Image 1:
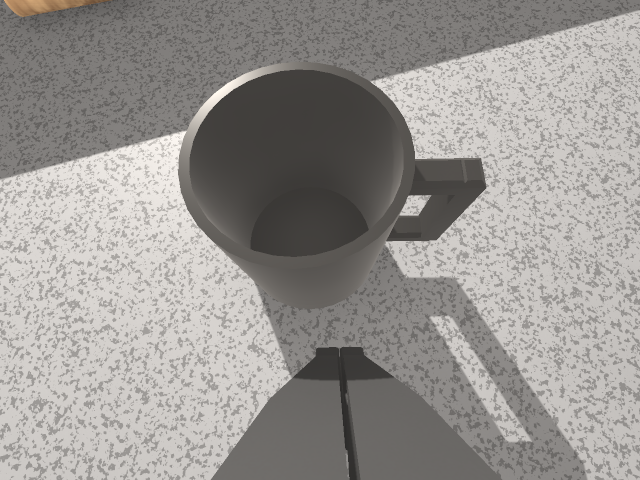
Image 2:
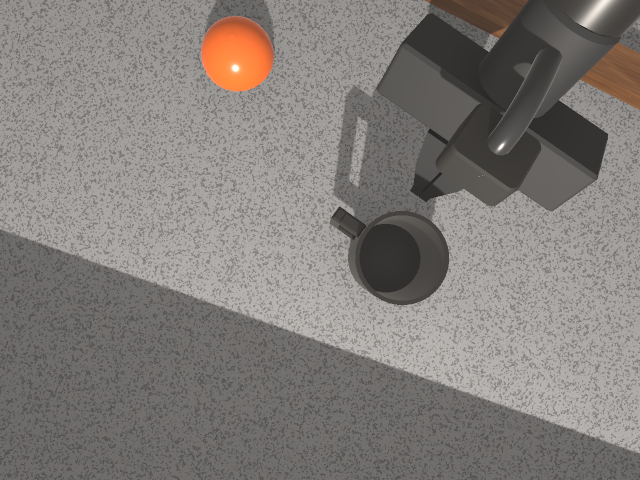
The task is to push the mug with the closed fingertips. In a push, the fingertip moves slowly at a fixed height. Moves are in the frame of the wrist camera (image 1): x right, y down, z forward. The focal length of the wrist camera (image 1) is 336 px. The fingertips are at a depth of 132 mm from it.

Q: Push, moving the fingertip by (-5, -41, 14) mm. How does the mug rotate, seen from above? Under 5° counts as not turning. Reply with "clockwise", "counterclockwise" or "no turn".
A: no turn

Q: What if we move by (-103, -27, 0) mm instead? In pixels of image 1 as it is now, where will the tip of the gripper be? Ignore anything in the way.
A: (78, 297)

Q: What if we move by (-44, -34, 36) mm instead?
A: (246, 272)

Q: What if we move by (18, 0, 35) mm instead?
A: (371, 339)
